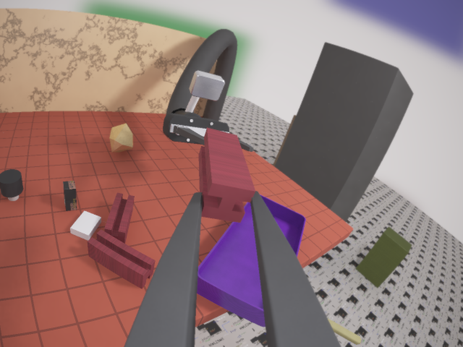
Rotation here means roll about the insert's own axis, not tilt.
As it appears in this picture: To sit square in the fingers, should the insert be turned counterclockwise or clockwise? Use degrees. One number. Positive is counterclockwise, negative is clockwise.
19

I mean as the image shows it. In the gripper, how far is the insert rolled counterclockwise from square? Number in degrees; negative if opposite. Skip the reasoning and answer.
-19

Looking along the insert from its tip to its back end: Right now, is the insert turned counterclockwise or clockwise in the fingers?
counterclockwise

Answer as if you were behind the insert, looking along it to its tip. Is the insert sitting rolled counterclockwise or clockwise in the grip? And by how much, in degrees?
clockwise, 19 degrees
